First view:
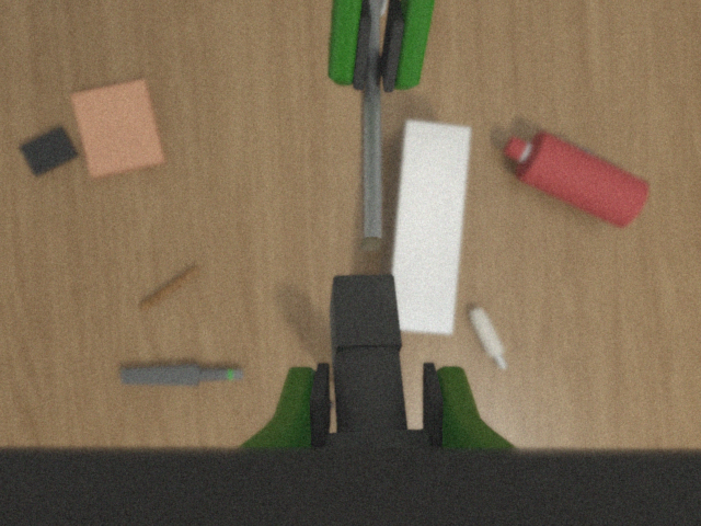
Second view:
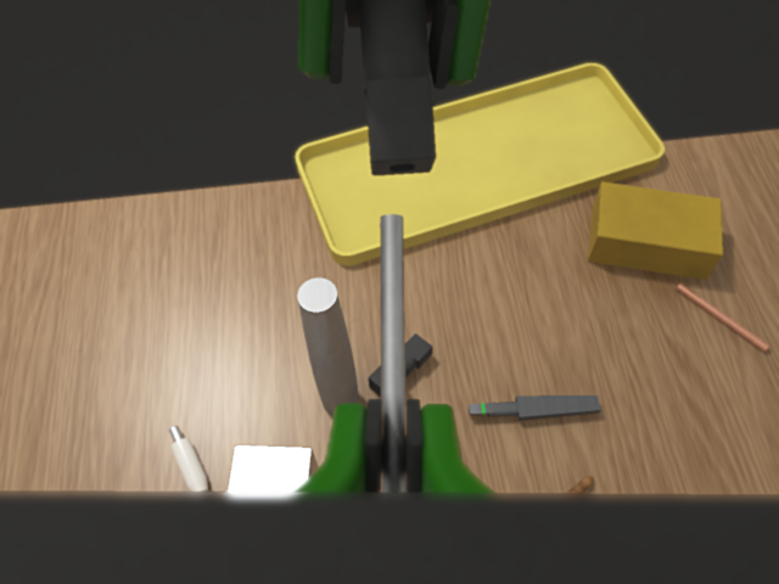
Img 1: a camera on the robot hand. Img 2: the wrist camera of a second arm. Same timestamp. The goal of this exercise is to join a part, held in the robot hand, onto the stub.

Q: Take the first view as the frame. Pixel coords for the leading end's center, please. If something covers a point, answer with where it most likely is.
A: [360, 292]
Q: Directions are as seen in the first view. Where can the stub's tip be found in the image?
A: [371, 243]
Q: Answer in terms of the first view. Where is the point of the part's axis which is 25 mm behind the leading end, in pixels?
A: [371, 432]
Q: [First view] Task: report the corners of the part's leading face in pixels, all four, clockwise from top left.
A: [333, 274], [395, 273], [384, 308], [328, 309]
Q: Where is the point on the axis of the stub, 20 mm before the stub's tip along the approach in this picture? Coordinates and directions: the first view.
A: [371, 352]
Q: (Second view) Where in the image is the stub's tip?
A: [391, 220]
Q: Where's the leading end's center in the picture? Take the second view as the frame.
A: [402, 168]
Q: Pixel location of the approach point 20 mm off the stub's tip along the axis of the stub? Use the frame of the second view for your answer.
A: [390, 106]
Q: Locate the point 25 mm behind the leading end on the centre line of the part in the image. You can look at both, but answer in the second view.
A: [392, 18]
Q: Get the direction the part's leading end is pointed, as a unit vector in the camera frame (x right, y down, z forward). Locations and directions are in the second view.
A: [0.07, 1.00, 0.00]
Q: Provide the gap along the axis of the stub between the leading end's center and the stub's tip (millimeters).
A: 9.2 mm
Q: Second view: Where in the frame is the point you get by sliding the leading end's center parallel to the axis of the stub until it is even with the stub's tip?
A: [403, 221]
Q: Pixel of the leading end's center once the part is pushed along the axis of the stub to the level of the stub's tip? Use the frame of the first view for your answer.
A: [360, 244]
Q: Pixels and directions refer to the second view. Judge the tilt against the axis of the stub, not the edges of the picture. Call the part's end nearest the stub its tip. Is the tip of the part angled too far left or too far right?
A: Too far right
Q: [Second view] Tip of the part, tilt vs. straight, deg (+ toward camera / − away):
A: -11°
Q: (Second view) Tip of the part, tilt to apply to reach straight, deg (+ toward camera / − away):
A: 11°
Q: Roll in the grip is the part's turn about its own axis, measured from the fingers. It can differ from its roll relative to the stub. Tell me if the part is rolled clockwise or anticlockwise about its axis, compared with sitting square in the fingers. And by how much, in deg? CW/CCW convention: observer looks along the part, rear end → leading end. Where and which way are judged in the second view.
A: Clockwise, 7 degrees
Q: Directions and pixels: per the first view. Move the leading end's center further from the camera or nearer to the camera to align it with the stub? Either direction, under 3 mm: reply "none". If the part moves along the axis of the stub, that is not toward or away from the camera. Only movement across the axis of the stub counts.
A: none
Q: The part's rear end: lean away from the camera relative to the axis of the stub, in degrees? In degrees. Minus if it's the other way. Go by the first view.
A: -10
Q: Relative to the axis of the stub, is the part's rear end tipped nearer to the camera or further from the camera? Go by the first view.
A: Nearer
